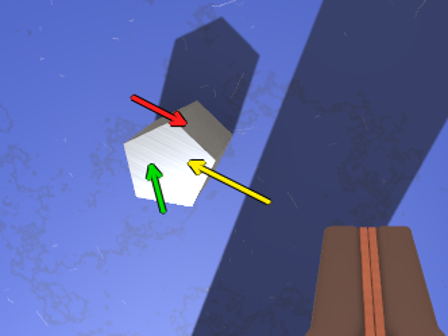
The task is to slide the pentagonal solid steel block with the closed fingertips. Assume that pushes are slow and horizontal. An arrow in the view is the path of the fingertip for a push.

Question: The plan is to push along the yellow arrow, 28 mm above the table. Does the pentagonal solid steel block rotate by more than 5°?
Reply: No.
